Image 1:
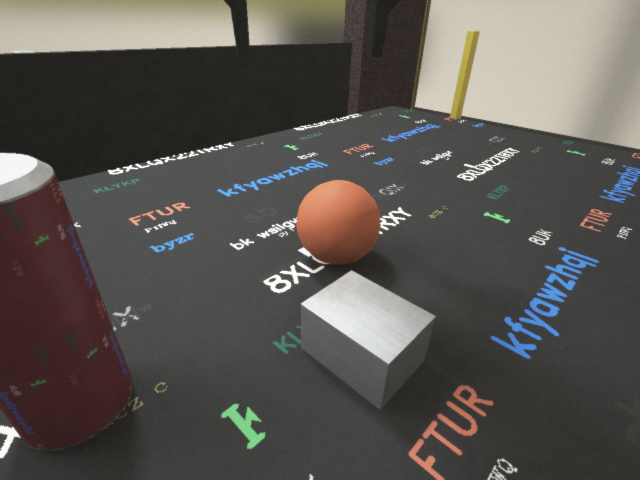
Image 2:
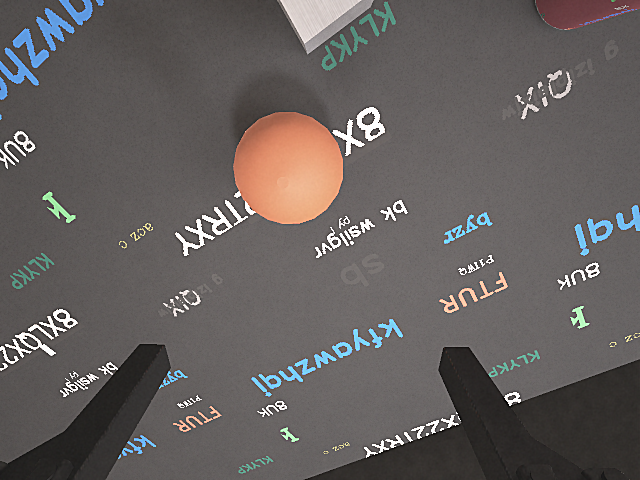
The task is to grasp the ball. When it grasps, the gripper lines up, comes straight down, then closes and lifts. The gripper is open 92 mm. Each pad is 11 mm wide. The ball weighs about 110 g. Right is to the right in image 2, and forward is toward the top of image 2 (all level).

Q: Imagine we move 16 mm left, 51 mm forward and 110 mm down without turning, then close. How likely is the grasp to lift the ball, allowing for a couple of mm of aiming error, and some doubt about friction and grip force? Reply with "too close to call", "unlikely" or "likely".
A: too close to call

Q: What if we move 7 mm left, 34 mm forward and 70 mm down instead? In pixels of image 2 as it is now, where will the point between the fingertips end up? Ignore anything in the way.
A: (296, 201)

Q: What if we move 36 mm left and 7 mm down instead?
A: (205, 341)

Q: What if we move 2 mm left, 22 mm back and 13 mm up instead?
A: (296, 439)

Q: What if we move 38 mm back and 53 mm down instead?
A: (311, 336)

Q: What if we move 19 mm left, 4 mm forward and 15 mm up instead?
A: (234, 387)

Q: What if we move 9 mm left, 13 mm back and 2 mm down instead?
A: (280, 380)

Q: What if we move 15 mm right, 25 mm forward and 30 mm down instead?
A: (346, 252)
